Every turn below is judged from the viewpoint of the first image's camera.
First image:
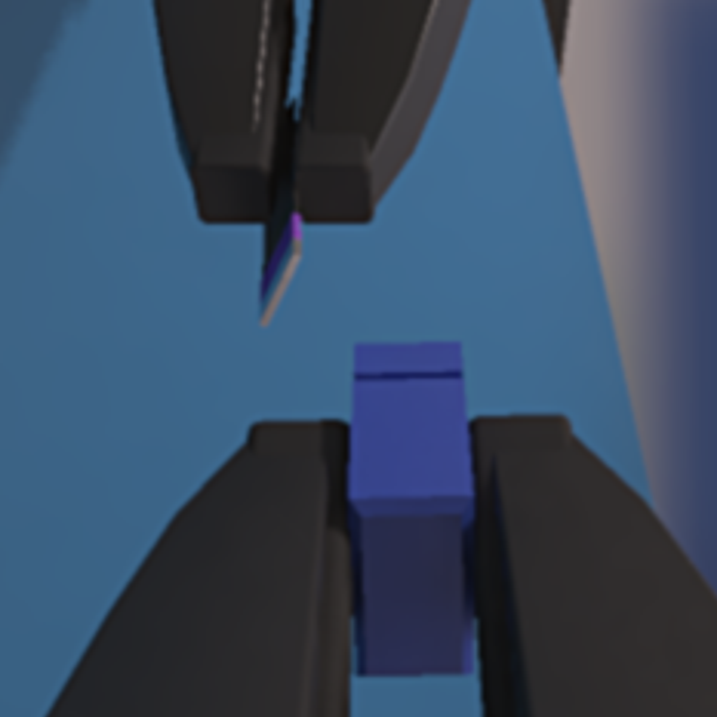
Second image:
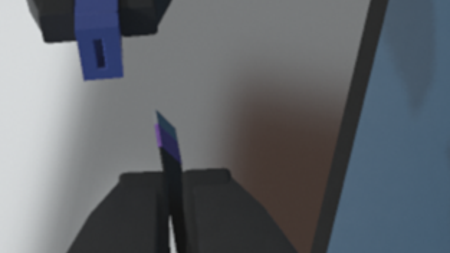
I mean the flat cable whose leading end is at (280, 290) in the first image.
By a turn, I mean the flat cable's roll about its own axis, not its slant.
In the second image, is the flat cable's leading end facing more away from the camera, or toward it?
Away
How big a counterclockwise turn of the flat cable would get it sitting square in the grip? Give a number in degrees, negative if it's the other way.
26
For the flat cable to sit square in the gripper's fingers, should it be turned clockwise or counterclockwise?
Counterclockwise
